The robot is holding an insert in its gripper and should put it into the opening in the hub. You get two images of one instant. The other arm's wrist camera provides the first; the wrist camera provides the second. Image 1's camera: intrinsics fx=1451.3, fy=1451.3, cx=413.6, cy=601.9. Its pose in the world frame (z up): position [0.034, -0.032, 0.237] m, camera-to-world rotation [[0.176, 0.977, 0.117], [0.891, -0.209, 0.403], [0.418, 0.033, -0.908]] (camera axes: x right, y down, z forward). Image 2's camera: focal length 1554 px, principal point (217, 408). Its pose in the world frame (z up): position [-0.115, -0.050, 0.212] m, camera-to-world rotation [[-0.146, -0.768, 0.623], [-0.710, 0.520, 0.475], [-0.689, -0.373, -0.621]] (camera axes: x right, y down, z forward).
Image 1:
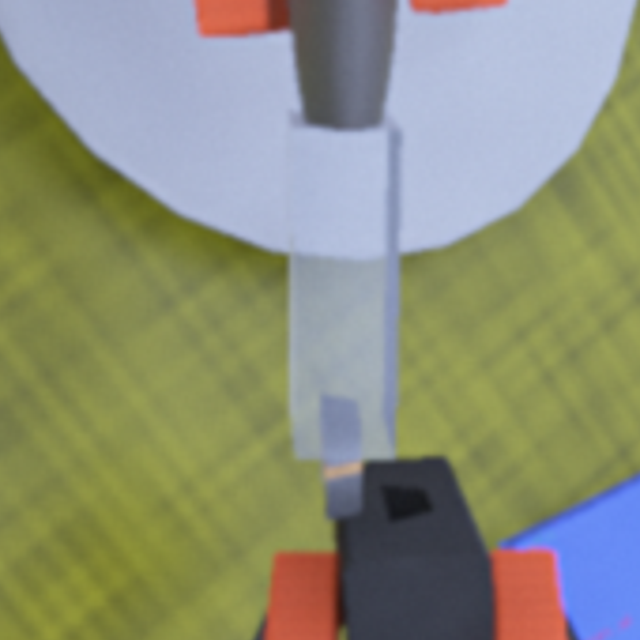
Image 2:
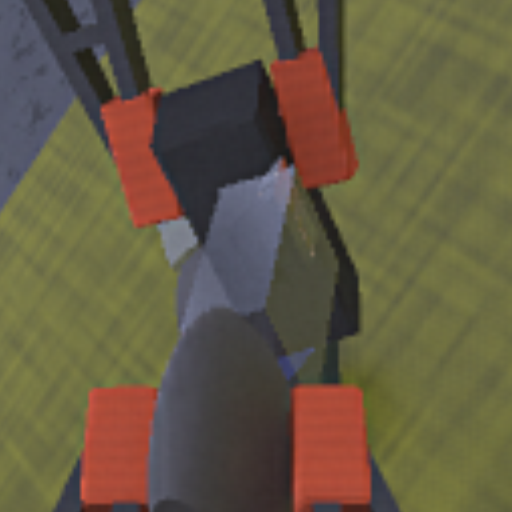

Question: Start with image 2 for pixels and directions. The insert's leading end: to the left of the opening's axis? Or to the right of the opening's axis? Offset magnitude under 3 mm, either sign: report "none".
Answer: Right
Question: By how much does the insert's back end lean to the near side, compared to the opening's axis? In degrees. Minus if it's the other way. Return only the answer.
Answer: +2
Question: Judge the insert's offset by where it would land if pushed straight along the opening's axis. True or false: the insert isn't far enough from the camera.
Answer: True
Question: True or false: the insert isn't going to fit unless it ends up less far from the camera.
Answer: False
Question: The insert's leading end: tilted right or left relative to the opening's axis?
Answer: Right
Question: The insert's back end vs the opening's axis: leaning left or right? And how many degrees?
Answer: 5 deg left
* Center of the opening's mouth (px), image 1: (407, 501)
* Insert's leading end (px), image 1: (340, 501)
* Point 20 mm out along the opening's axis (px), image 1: (399, 337)
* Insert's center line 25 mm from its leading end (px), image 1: (341, 282)
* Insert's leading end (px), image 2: (286, 197)
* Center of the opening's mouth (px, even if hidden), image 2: (256, 250)
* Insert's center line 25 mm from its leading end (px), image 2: (265, 295)
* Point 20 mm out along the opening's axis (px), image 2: (249, 331)
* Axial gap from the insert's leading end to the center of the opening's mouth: 3.3 mm
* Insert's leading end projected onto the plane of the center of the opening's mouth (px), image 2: (287, 185)
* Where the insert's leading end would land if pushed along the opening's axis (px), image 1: (342, 528)
